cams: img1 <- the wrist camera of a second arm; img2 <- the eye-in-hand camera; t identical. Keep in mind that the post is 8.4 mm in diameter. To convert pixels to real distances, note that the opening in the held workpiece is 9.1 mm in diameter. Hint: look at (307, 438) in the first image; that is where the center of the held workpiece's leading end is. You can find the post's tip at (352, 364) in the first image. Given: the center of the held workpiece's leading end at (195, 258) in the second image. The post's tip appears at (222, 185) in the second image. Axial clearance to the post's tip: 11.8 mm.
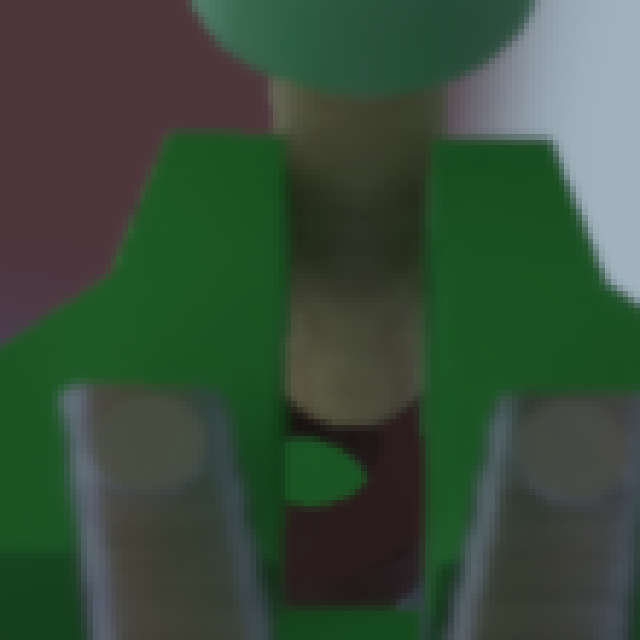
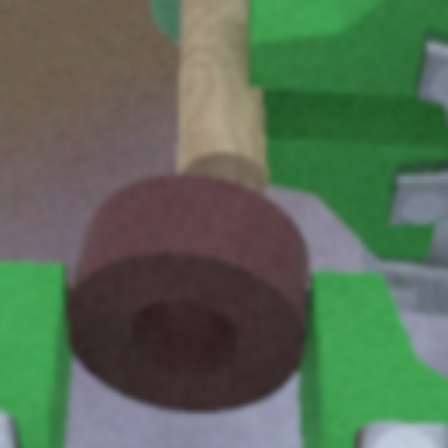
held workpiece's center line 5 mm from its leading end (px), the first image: (304, 473)
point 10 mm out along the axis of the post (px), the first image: (349, 458)
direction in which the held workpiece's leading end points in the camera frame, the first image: [0.03, -0.50, -0.86]
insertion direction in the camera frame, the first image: [-0.01, -0.59, -0.81]
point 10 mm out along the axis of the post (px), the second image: (223, 264)
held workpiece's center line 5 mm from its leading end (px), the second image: (189, 301)
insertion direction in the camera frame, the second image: [0.03, -0.81, 0.58]
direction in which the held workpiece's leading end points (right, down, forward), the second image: [0.14, -0.78, 0.61]
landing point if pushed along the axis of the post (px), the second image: (196, 164)
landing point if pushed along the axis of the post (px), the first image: (307, 327)

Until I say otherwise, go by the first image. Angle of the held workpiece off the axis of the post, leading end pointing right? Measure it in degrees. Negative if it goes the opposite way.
2

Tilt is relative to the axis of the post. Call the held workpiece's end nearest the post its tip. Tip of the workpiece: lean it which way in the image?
Left

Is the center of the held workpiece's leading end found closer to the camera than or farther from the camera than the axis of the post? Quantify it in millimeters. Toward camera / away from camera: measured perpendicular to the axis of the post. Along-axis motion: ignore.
2.5 mm farther

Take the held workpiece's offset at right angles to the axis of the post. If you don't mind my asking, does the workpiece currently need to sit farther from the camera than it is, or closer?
closer

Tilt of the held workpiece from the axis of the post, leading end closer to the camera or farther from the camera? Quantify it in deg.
6° closer

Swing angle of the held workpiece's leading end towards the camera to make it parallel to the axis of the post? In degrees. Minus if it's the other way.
-6
